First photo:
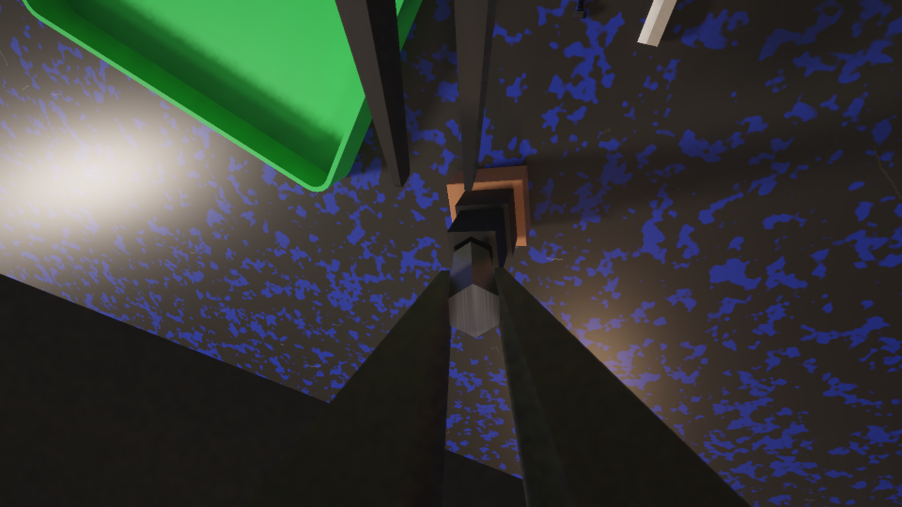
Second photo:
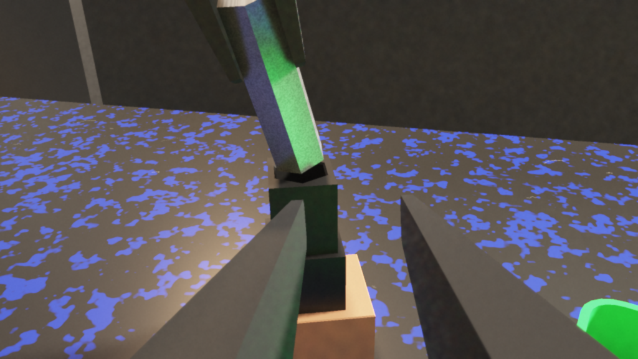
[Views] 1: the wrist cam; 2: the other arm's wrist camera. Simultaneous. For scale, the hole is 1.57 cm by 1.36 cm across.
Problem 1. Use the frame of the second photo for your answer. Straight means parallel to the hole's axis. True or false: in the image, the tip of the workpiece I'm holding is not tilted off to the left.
True
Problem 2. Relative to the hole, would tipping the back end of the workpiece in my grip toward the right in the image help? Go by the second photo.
Yes
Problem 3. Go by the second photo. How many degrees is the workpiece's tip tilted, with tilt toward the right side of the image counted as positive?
13°
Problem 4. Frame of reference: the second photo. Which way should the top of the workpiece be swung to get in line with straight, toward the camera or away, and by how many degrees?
Away from the camera, 13°
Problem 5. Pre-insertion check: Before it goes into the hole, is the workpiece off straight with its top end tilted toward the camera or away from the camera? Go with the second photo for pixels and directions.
Its top end is tilted 13° toward the camera.
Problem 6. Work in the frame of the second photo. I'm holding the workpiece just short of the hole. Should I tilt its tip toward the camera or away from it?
Toward the camera.
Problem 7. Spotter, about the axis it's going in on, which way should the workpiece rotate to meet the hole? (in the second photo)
Counterclockwise
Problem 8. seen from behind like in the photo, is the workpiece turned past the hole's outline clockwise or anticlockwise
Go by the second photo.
clockwise
